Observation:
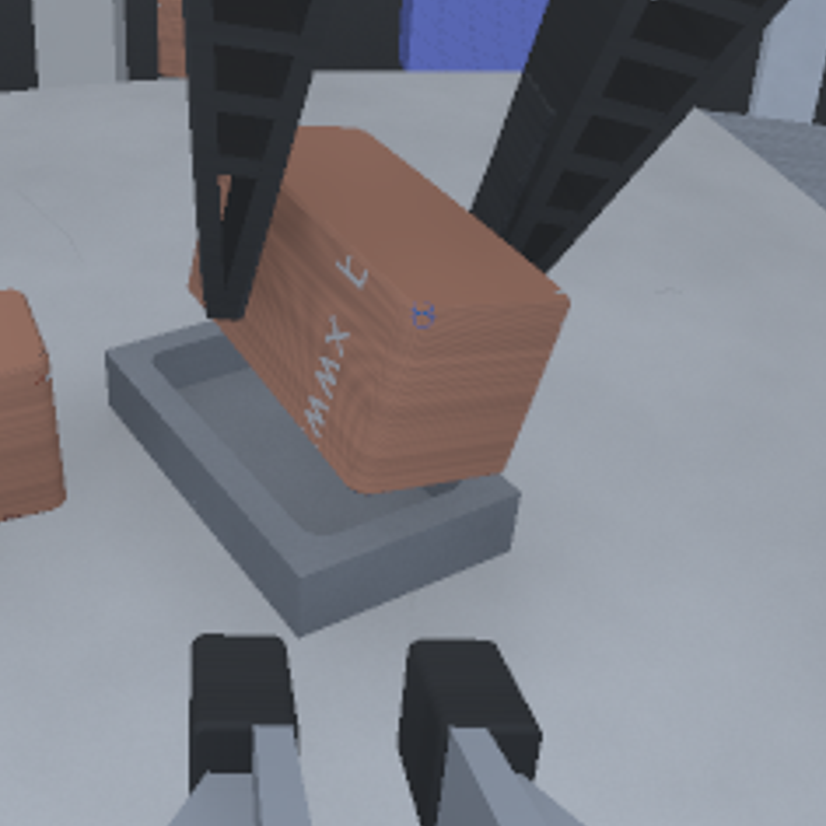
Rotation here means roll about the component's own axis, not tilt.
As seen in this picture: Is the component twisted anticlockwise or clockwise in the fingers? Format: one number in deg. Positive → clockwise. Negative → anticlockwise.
-18.0
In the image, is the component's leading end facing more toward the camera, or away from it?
Away
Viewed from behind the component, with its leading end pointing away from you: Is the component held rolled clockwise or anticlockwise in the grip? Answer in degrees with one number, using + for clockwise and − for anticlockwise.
-18.0
